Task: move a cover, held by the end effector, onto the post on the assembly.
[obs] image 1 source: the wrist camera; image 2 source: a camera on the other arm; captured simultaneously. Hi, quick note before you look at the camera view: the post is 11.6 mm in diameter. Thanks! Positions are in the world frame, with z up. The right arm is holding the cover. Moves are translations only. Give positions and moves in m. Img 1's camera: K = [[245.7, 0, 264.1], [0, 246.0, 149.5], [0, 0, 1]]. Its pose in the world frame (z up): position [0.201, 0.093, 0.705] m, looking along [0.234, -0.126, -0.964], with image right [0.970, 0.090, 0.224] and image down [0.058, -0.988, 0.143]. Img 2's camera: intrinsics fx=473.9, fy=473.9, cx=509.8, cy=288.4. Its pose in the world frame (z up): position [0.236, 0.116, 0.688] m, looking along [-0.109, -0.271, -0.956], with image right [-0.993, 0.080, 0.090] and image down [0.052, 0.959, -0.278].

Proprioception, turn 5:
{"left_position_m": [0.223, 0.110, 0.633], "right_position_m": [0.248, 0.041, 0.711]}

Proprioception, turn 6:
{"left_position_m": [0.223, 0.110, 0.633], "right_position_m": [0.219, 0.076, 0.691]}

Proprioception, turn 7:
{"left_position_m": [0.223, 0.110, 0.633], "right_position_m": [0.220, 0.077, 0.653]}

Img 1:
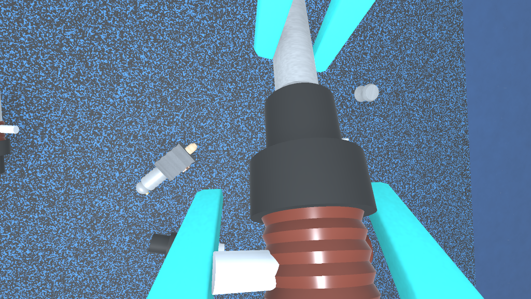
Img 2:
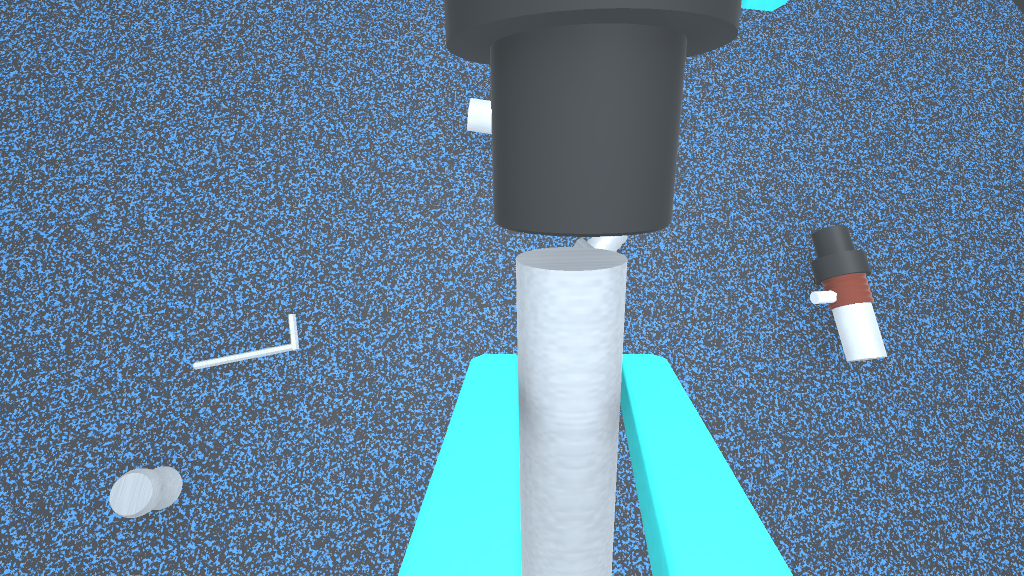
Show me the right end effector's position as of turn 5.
[0.248, 0.041, 0.711]
